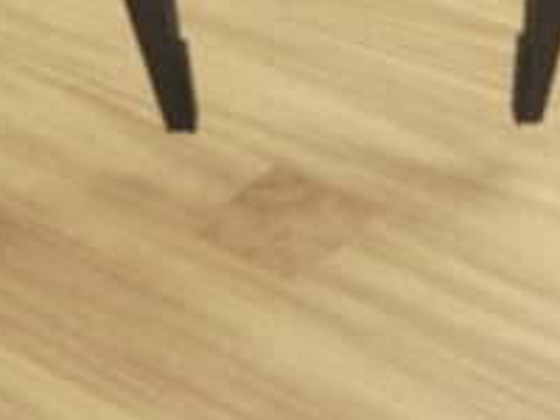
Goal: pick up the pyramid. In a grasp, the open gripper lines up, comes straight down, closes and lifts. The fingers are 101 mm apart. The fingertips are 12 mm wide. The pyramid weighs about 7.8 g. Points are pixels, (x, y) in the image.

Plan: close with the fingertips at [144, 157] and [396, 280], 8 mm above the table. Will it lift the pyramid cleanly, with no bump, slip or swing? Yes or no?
No
